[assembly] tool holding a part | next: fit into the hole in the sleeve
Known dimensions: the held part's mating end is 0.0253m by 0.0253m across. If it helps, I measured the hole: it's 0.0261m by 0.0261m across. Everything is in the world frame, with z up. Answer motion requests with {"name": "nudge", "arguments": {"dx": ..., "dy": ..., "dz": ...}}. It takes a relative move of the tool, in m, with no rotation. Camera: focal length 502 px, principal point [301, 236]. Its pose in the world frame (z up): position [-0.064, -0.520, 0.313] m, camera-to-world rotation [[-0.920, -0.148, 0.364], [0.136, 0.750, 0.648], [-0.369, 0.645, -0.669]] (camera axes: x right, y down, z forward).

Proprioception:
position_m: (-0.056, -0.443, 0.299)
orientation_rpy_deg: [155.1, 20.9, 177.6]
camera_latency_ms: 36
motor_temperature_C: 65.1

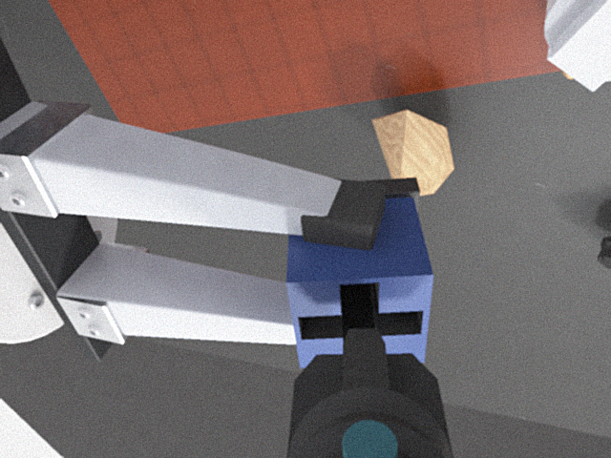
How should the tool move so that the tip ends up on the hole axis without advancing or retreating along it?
{"name": "nudge", "arguments": {"dx": 0.000, "dy": 0.002, "dz": 0.000}}

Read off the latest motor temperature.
65.1 C

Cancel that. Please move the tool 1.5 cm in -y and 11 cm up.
{"name": "nudge", "arguments": {"dx": 0.000, "dy": -0.015, "dz": 0.110}}
